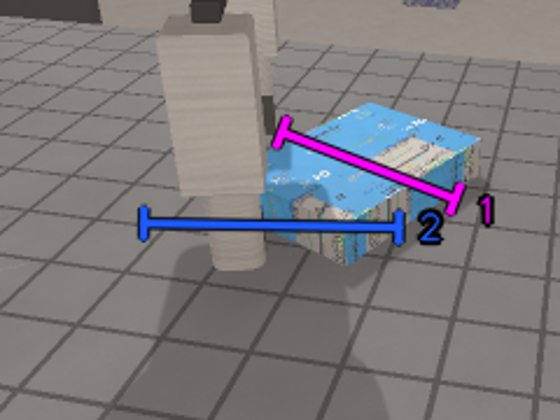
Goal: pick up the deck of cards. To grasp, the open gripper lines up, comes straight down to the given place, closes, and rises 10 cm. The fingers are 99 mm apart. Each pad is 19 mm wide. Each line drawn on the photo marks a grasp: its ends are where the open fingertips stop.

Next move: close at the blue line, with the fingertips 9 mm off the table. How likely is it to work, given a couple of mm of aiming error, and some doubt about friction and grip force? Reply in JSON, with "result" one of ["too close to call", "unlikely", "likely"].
{"result": "unlikely"}
